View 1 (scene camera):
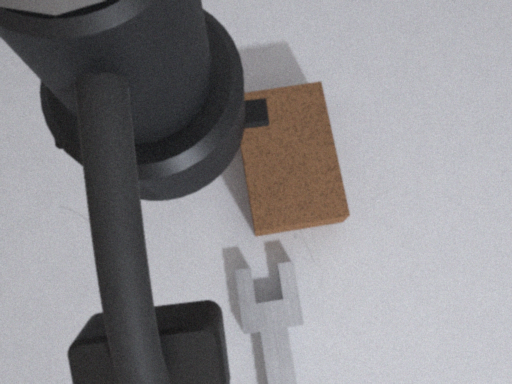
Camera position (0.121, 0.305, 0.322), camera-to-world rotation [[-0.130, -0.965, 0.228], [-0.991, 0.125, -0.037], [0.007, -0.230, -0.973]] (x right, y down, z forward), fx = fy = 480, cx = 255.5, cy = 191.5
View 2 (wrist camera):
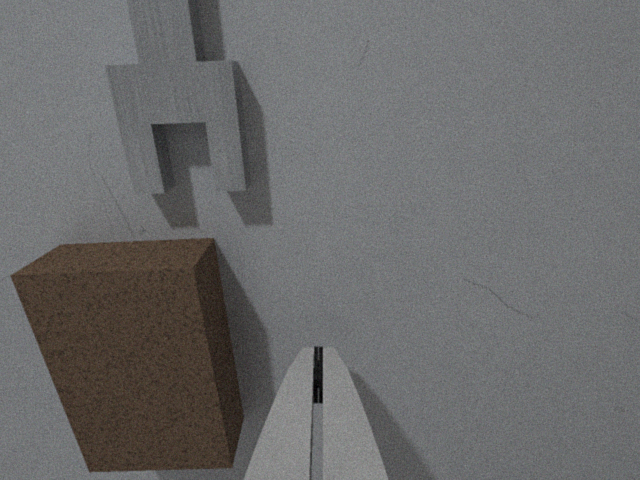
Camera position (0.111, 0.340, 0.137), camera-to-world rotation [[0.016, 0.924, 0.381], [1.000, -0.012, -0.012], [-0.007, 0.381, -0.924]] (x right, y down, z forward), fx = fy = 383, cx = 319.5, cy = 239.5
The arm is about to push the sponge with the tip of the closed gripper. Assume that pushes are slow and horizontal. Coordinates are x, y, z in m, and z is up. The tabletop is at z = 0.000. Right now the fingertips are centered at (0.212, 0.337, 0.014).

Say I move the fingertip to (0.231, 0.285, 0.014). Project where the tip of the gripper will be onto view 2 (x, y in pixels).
(194, 396)

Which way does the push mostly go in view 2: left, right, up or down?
left

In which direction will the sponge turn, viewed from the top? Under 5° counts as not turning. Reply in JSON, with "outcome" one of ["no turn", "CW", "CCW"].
{"outcome": "CW"}

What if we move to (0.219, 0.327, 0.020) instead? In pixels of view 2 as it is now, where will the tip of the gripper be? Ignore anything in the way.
(292, 382)
